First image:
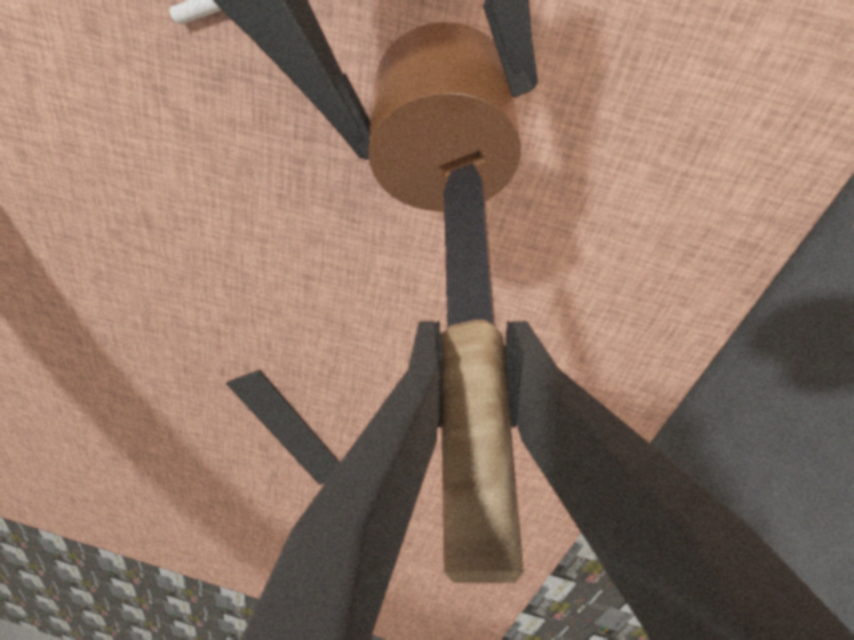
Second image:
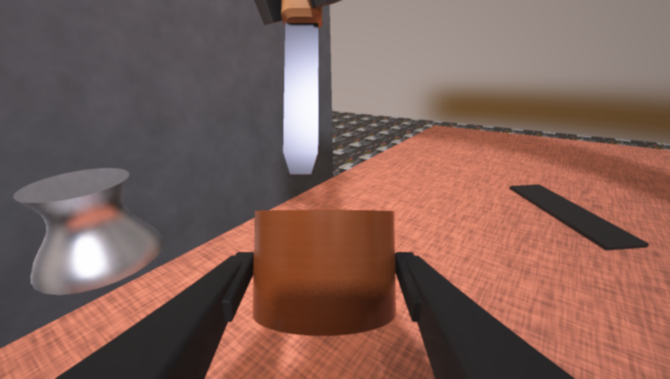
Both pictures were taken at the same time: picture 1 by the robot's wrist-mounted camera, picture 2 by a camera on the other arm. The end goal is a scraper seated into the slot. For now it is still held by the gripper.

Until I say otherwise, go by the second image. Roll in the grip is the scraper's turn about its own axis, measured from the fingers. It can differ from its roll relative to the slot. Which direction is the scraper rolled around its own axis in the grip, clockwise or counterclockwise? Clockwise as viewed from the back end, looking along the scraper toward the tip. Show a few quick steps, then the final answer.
Across its tip, its midline runs from (290, 174) to (311, 174)
Square in the fingers, that would run from (292, 175) to (309, 173)
So it's rolled about 27° counterclockwise
Answer: counterclockwise

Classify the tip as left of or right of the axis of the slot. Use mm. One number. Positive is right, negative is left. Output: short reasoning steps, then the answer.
Tip at (300, 174), slot at (313, 211)
Gap along the axis ≈ 13.5 mm
Pushed straight in, it lands at (300, 211)
Its miss has a component of 13.2 px left
Scale that way ≈ 2.64 px/mm
Offset = 13.2 / 2.64 = 5.0 mm
Answer: -5.0

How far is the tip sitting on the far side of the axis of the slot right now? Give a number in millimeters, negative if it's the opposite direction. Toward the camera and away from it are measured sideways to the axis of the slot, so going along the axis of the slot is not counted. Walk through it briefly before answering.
The second image: tip at (300, 174), slot at (313, 211)
The first image: tip at (462, 168), slot at (461, 163)
Let g be the gap along the axis, d the offset away from the second image's camera, and s the offset to the right in the second image
s ≈ -5.0 mm
In the second image it looks 13.7 mm out along the axis: 1.0 g - 0.02 d = 13.7
In the first image it looks 1.2 mm out along the axis: 0.69 g + 0.65 d + 0.32 s = 1.2
Solving: g = 13.5 mm, d = -10.0 mm
Answer: -10.0

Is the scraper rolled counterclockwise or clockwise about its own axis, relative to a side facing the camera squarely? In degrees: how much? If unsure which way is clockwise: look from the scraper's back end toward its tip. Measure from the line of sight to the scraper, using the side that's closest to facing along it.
clockwise, 6°
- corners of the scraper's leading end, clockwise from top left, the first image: (450, 170), (473, 162), (474, 165), (452, 173)
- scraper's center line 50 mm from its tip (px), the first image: (469, 304)
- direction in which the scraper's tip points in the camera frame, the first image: [0.00, -0.88, 0.48]
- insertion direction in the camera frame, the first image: [0.00, -0.88, 0.48]
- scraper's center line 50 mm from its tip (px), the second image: (301, 44)
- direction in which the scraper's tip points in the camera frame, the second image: [0.00, 1.00, -0.09]
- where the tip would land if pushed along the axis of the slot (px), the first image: (460, 138)
